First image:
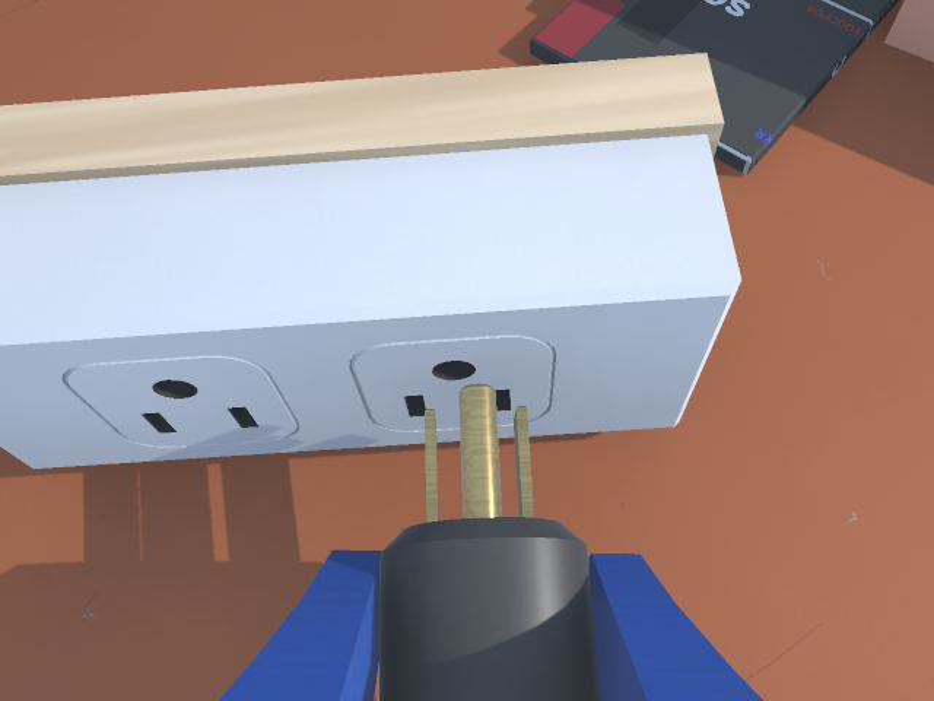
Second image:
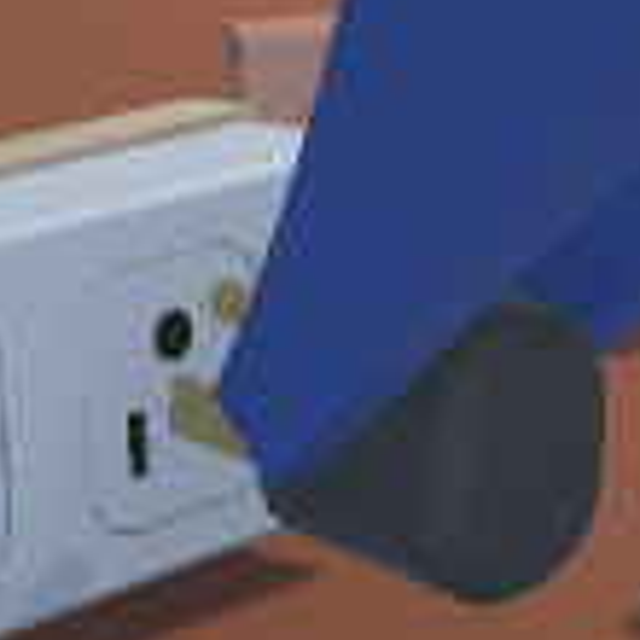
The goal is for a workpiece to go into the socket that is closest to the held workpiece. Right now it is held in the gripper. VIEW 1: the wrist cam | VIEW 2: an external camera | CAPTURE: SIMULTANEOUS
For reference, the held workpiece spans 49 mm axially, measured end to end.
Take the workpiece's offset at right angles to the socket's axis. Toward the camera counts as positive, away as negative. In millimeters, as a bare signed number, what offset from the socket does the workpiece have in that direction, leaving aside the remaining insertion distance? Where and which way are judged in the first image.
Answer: 4.4

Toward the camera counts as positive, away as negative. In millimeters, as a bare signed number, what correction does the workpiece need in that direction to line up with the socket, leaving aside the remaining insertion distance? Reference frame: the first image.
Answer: -4.4

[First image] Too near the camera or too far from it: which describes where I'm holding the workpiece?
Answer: Too near the camera.

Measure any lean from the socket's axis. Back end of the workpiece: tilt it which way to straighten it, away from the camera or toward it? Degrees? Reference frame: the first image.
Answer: Toward the camera, 7°

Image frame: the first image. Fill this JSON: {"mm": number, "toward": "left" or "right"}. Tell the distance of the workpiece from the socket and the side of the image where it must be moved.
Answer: {"mm": 2.6, "toward": "left"}

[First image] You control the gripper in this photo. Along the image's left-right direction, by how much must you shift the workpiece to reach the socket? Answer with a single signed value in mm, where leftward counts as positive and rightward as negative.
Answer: +2.6 mm
